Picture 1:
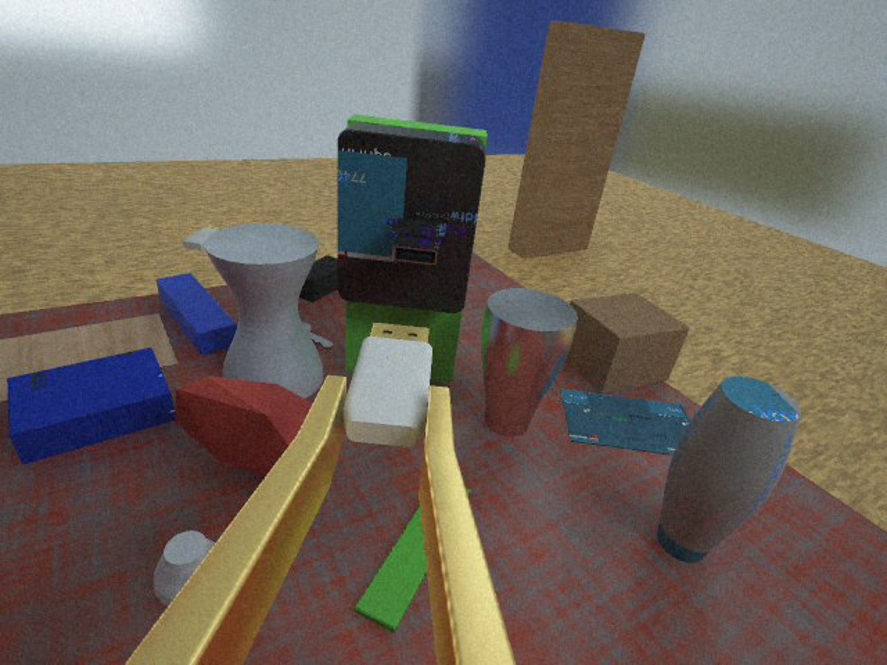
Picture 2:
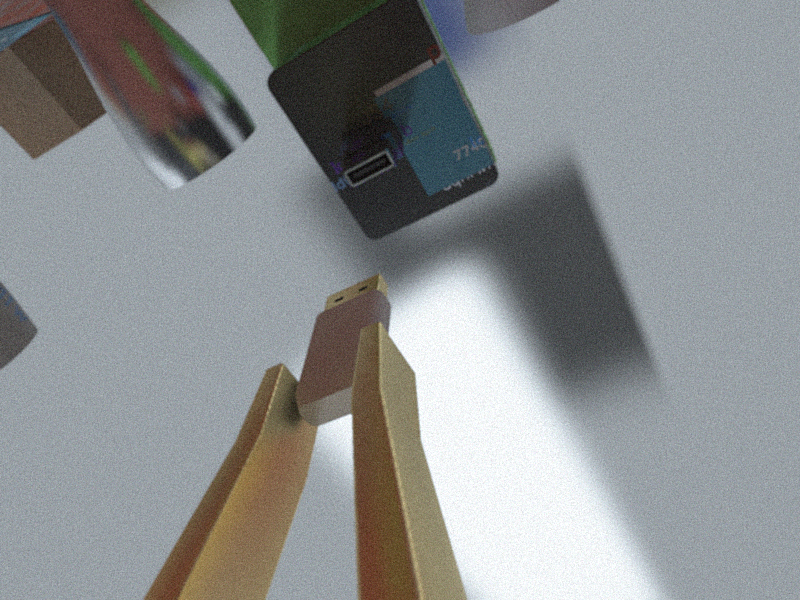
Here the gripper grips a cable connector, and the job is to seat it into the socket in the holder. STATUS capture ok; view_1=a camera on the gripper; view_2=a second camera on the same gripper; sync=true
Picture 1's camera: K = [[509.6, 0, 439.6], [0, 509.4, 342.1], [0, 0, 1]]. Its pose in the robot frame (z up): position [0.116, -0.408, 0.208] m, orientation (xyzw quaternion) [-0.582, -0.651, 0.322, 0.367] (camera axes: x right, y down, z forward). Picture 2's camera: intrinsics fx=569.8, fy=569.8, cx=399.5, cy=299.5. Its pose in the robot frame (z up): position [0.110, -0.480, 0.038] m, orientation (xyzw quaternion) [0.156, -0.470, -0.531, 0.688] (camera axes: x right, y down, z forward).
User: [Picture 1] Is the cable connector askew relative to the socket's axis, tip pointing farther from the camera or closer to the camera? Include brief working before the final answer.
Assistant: Tip at (401, 331)
30 mm back along its center line: (390, 387)
If it were straight, that would be at (388, 383)
The difference has a component of 3.3 px farther from the camera
At about 2.75 px/mm, that's 3.3 / 2.75 = 1.2 mm
Its rear end leans asin(1.2 / 30) = 2° that way, so its tip points closer to the camera
Answer: Closer
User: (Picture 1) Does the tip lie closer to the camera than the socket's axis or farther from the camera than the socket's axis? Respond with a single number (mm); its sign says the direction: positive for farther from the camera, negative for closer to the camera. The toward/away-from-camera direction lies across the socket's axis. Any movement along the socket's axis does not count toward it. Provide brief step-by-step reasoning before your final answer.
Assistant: Picture 1: tip at (401, 331), socket at (415, 255)
Picture 2: tip at (357, 291), socket at (369, 169)
Let g be the gap along the axis, d the offset away from picture 1's camera, and s the offset to the right in picture 1
s ≈ 1.8 mm
In picture 1 it looks 26.0 mm out along the axis: 0.38 g + 0.92 d - 0.01 s = 26.0
In picture 2 it looks 36.6 mm out along the axis: 0.39 g - 0.81 d + 0.44 s = 36.6
Solving: g = 81.0 mm, d = -5.2 mm
Answer: -5.2
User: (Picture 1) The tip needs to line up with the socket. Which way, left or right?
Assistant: Left
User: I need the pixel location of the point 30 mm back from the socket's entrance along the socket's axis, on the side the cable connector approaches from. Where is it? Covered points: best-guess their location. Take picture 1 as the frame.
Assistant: (408, 281)
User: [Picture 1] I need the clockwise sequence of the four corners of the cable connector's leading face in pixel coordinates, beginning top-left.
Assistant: (373, 321), (429, 327), (427, 341), (373, 335)
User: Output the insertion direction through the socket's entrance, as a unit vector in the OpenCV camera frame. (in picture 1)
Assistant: [0.05, -0.52, 0.85]
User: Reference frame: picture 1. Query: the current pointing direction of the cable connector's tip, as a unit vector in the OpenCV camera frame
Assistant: [0.04, -0.56, 0.83]
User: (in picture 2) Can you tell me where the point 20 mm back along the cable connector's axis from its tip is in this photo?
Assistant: (350, 330)
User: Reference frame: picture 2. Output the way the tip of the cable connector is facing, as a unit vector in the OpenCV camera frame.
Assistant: [0.04, -0.56, 0.83]
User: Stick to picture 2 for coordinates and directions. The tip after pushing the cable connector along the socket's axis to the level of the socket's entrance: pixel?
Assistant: (370, 181)
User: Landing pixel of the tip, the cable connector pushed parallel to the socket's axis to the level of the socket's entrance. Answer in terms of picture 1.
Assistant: (421, 246)
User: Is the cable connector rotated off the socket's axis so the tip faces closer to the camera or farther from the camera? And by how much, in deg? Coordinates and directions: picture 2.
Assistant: 1° farther
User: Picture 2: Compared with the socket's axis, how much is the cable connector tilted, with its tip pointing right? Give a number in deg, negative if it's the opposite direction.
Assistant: +2
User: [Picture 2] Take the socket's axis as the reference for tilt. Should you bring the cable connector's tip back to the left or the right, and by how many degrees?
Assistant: The left, 2°
